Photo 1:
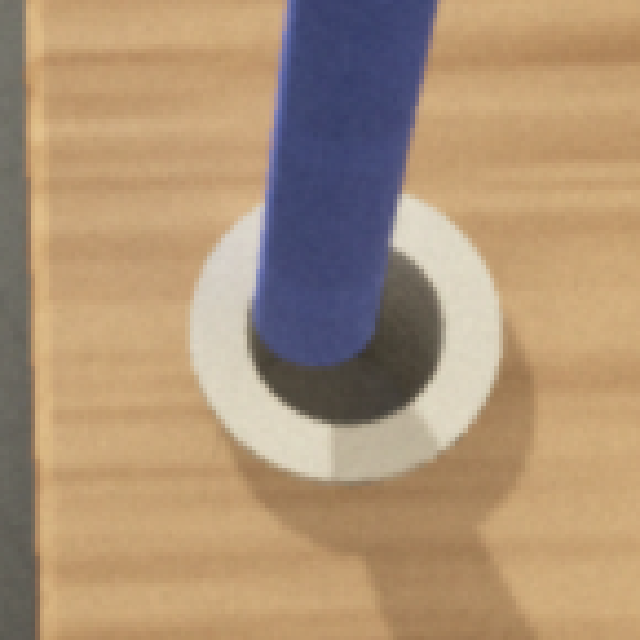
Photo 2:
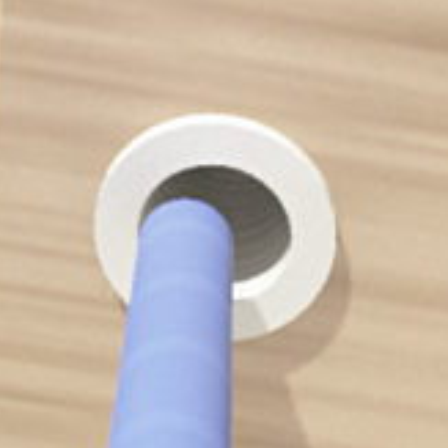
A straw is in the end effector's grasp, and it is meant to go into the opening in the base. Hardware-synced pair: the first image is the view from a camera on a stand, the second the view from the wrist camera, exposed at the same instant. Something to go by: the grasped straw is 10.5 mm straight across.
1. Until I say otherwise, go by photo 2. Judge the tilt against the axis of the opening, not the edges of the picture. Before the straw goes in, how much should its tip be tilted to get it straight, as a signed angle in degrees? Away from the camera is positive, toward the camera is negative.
-13°

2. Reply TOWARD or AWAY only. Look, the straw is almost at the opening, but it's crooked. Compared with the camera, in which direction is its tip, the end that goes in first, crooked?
AWAY

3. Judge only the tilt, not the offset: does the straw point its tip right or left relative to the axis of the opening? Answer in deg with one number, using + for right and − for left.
-2

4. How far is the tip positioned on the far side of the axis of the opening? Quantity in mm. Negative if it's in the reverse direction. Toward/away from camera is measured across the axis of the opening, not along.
-0.1
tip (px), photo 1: (314, 313)
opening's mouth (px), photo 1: (345, 329)
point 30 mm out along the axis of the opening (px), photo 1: (375, 193)
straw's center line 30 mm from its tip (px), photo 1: (349, 87)
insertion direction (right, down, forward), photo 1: [-0.01, 0.17, 0.99]
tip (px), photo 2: (185, 247)
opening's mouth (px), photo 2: (214, 235)
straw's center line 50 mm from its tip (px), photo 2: (173, 407)
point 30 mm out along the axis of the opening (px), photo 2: (191, 382)
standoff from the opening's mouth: 3.8 mm
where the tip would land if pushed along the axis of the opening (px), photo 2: (188, 230)
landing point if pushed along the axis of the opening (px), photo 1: (311, 328)
